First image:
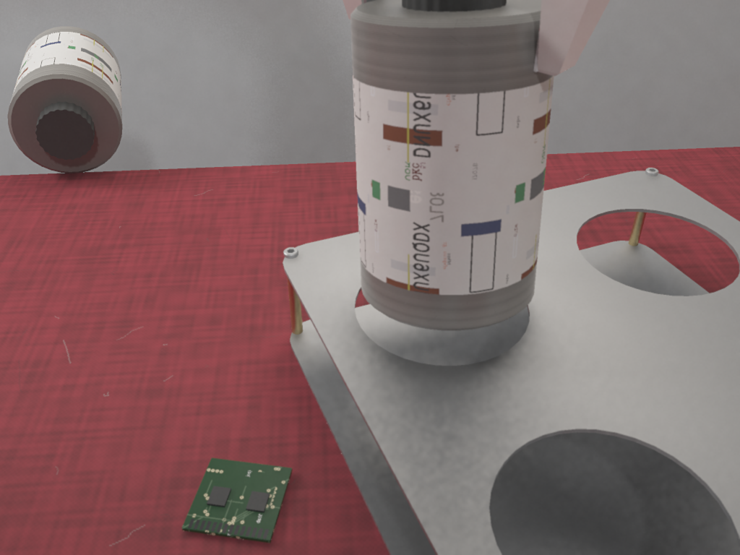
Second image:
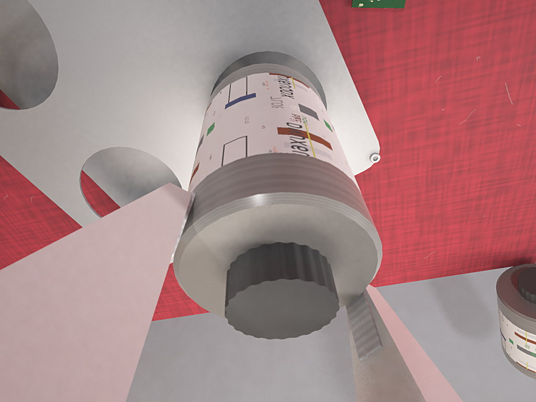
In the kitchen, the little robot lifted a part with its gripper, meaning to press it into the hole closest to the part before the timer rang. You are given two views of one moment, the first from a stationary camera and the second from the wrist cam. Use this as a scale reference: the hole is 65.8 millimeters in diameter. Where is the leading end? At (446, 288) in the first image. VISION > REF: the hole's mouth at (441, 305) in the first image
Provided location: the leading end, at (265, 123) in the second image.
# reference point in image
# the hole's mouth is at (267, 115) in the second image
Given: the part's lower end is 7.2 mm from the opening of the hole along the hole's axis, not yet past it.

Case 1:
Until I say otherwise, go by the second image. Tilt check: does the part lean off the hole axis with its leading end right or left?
Left
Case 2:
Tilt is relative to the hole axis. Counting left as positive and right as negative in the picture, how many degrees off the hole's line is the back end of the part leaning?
-3°
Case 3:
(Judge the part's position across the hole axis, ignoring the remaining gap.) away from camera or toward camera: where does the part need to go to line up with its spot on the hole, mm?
toward camera, 2 mm
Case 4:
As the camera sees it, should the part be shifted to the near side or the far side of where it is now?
the near side
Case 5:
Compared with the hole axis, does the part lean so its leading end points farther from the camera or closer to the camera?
Closer
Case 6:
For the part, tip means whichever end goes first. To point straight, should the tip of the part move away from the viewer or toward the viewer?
away
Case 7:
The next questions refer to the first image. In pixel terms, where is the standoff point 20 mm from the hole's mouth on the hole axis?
(444, 262)
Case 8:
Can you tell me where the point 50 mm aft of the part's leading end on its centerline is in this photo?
(449, 159)
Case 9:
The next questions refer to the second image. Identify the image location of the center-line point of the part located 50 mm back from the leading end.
(270, 178)
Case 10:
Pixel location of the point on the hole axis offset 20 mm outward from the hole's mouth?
(267, 128)
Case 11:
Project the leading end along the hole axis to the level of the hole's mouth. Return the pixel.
(265, 118)
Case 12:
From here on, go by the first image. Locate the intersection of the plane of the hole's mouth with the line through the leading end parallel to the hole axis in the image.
(445, 303)
